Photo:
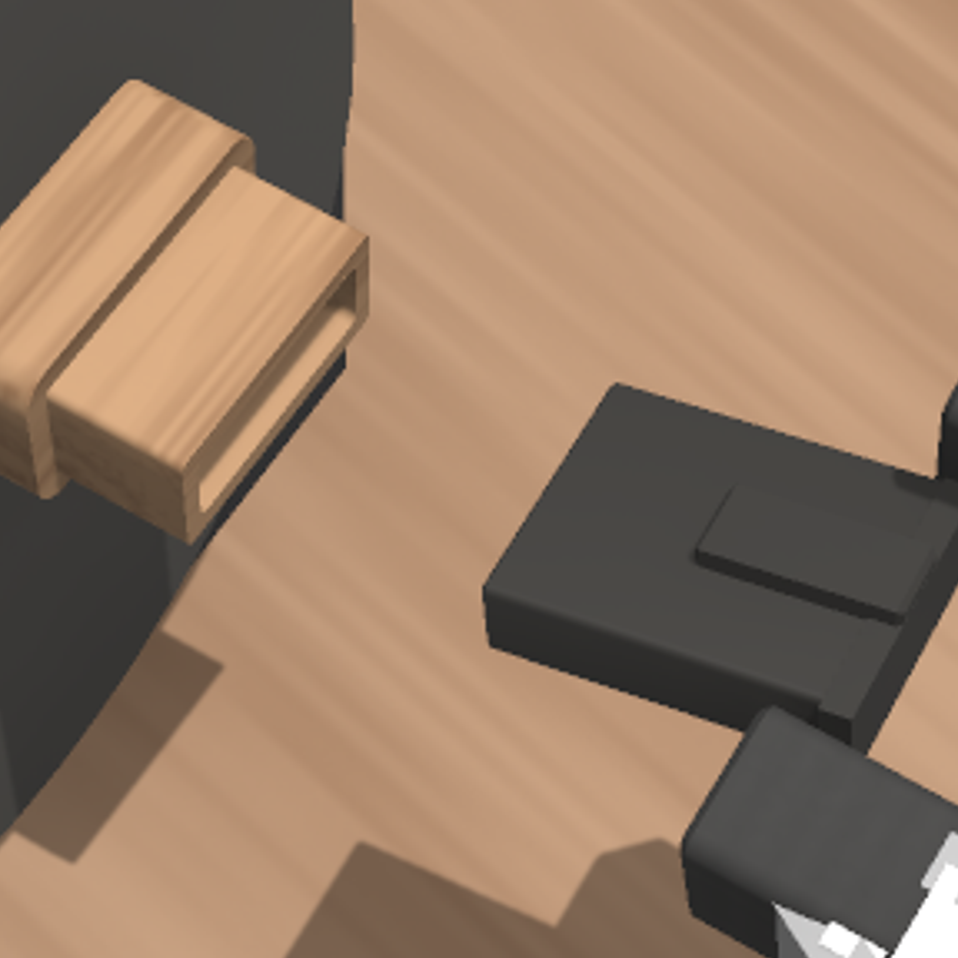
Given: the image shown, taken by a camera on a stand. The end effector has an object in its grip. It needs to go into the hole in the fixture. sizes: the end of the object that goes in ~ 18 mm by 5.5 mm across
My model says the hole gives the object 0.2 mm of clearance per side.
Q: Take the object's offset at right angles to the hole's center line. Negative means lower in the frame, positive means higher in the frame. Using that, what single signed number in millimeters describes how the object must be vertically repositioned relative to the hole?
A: -1.3 mm
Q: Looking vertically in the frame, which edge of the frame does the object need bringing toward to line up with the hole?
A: The bottom edge
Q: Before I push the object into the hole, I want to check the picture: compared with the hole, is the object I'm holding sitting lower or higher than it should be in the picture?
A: higher
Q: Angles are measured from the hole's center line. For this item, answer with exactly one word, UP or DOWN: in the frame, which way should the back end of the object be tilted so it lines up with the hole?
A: DOWN
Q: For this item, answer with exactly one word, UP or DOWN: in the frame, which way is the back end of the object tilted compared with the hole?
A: UP
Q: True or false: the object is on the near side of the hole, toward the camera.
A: True
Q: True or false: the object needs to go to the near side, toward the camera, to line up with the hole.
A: False
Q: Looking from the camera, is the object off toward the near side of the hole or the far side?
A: Near side
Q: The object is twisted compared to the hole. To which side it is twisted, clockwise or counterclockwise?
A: Clockwise
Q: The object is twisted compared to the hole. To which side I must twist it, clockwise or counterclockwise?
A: Counterclockwise
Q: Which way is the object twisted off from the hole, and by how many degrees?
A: Clockwise, 6°
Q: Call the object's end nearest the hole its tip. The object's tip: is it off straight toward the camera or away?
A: Away, by 6°.
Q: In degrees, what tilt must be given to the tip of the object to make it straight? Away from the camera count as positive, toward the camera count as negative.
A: -6°
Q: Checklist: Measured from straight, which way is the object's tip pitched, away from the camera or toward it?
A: The tip is pitched 6° away from the camera.
